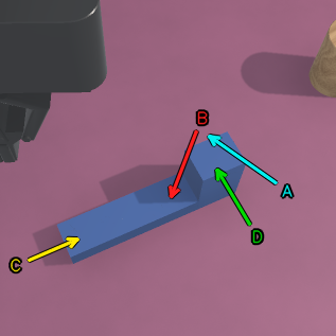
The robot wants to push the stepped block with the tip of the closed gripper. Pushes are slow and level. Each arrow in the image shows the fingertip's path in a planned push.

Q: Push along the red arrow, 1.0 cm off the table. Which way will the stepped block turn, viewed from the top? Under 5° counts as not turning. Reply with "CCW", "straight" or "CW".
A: CW
